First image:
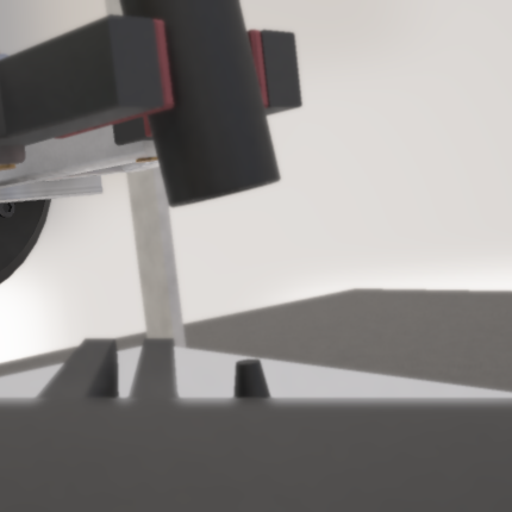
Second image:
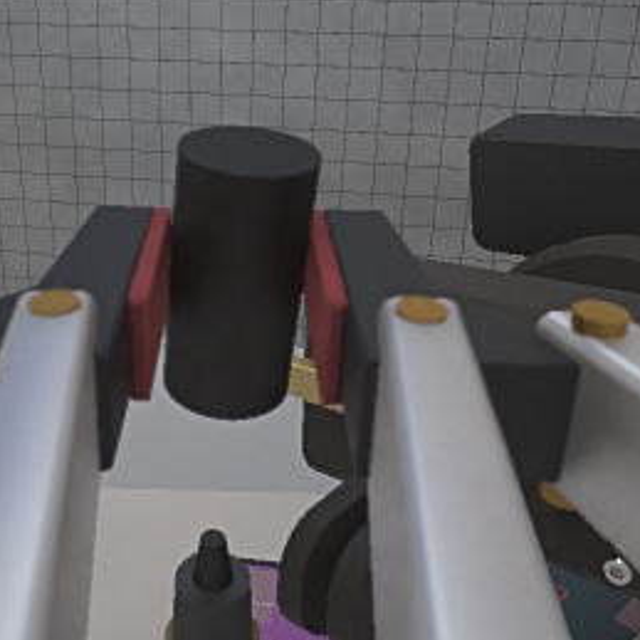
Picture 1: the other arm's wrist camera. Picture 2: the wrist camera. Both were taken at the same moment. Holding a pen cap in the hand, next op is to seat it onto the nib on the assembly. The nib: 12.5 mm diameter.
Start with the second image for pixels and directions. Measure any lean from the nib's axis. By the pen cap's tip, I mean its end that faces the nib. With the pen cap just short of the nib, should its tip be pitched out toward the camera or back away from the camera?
Out toward the camera
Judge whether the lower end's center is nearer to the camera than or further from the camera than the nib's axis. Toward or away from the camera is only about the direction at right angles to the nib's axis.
further
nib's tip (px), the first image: (247,361)
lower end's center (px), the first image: (225,194)
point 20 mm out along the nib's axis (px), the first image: (232,230)
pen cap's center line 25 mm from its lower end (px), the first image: (185,26)
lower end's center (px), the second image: (225,382)
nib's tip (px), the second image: (213,537)
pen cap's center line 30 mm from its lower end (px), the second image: (247,175)
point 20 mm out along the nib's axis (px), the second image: (214,419)
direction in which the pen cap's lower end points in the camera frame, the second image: [-0.08, 0.89, 0.46]
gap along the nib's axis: 25.5 mm
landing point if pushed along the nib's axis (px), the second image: (223,534)
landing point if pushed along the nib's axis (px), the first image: (244,363)
